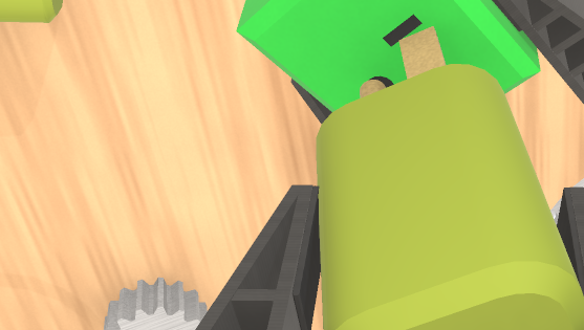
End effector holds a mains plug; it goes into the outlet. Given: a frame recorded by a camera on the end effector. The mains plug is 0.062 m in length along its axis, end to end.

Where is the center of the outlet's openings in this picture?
(404, 71)
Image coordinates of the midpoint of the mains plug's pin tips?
(403, 77)
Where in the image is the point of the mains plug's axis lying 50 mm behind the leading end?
(447, 285)
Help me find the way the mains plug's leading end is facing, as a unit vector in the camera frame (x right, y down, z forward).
[-0.13, -0.70, 0.70]
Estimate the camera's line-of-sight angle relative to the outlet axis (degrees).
36°
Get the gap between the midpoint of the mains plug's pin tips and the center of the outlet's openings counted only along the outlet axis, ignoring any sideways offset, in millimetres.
1.6 mm
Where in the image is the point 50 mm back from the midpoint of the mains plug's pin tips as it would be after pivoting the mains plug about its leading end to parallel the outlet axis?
(394, 309)
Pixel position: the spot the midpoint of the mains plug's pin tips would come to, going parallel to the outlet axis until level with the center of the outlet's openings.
(403, 71)
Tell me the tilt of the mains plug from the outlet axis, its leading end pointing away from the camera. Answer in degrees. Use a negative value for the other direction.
5
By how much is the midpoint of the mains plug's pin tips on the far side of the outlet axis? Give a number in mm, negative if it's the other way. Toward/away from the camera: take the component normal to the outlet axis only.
0.1
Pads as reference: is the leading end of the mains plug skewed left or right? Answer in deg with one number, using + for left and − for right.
9
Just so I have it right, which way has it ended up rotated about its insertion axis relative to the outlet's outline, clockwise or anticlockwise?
Clockwise
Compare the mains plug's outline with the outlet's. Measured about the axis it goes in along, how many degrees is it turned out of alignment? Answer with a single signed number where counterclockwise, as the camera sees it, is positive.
-20 degrees
